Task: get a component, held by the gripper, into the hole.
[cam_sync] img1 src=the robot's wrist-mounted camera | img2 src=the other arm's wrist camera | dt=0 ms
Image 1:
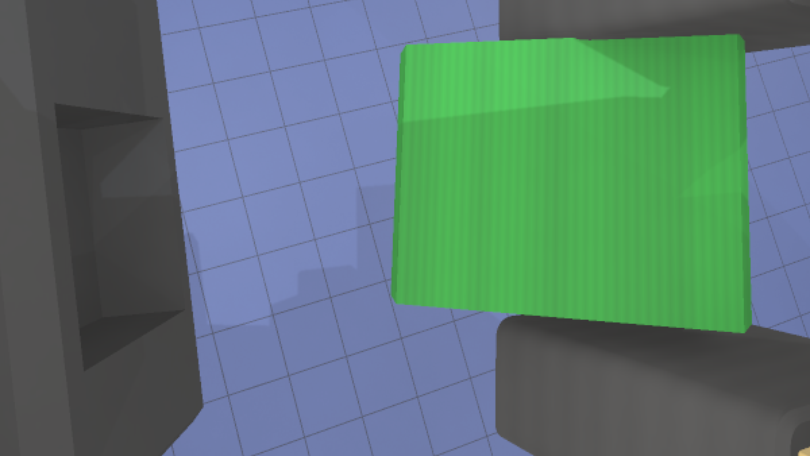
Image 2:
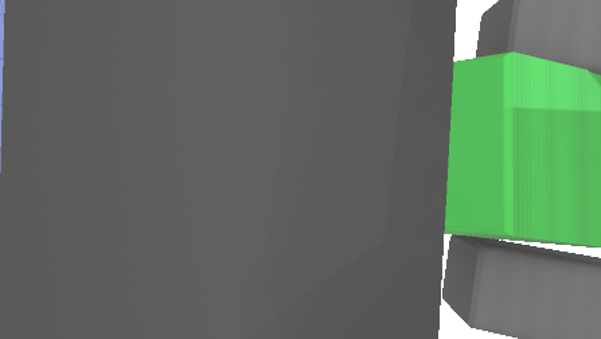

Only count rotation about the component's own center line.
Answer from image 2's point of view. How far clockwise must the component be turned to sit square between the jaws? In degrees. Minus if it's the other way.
7.7
